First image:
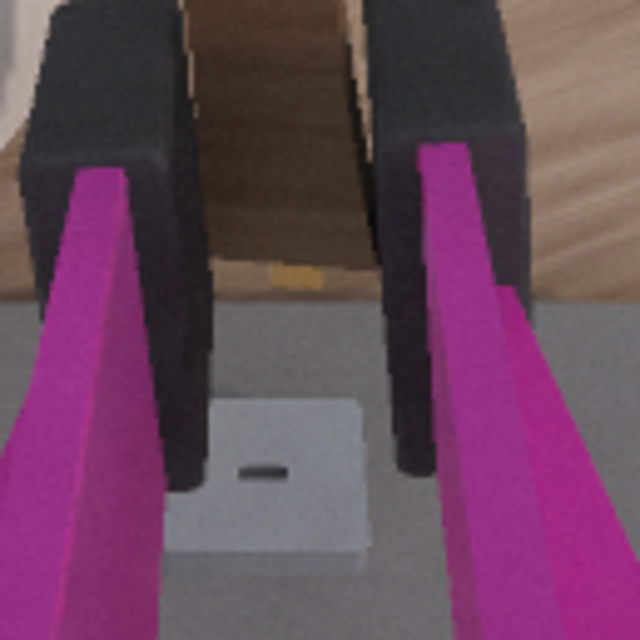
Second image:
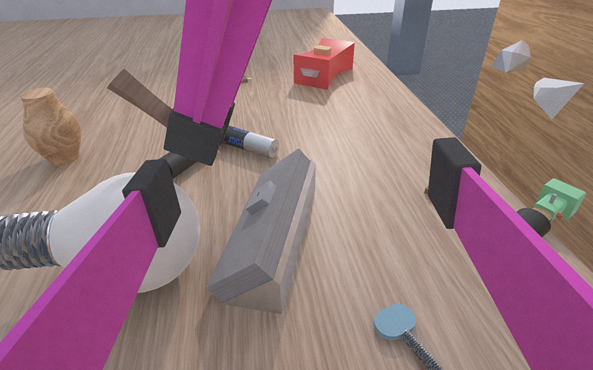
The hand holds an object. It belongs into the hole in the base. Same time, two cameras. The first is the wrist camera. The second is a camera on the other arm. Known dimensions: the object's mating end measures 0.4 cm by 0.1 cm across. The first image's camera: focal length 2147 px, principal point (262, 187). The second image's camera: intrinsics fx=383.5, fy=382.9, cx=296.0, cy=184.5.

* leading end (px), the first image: (297, 281)
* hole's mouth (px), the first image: (262, 473)
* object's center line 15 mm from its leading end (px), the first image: (282, 147)
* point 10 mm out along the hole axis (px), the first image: (269, 416)
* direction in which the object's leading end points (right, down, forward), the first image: [0.08, 0.61, 0.79]
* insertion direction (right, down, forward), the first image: [-0.05, 0.56, 0.83]
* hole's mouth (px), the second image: (258, 194)
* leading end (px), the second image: (218, 154)
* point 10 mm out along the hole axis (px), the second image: (244, 181)
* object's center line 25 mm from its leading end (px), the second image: (177, 124)
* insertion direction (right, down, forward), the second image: [0.65, 0.68, 0.34]
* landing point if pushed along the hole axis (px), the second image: (258, 193)
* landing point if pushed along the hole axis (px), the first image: (274, 470)
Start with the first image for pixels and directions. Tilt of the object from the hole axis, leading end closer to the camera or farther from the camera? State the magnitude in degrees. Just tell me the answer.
3.1° closer
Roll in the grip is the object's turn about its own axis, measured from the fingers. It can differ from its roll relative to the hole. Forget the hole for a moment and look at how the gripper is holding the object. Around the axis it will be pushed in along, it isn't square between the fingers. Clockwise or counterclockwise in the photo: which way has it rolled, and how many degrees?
clockwise, 10.4 degrees
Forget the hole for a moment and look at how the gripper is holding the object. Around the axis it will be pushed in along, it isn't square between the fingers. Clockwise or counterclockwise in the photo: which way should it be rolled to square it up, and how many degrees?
counterclockwise, 10.4 degrees
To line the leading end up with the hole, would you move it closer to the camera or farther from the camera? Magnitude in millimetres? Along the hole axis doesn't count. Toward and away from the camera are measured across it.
0.4 mm closer
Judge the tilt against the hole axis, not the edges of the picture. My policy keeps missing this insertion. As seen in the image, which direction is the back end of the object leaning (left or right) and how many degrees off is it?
Left, 7.8 degrees
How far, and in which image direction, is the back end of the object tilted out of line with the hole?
7.8° to the left
